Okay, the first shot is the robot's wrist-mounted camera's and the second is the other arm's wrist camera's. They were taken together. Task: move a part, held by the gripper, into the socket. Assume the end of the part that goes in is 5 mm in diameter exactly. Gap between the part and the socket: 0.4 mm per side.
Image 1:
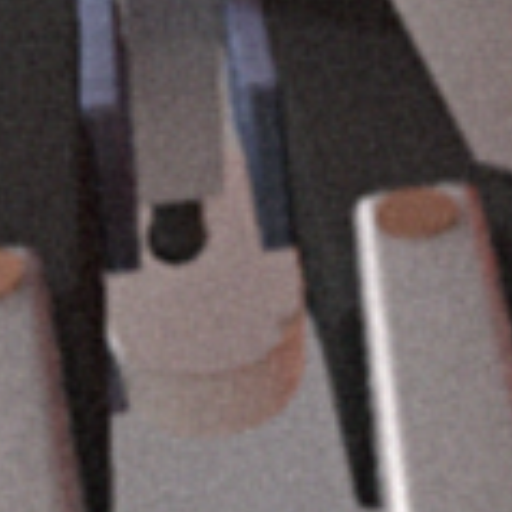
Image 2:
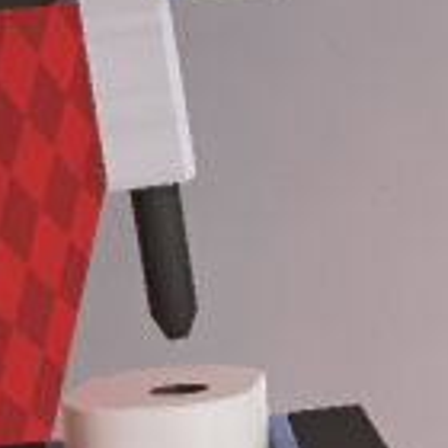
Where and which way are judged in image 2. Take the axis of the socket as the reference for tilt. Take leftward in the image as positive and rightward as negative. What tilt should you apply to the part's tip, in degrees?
4.4°
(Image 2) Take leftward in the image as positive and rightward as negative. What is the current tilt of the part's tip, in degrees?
-4.4°
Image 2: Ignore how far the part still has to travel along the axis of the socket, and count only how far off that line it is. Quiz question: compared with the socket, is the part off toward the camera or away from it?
Away from it
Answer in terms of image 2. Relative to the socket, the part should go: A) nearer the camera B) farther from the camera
A
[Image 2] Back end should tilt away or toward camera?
away
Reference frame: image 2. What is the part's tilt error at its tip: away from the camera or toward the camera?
The tip is off by 2.6° away from the camera.
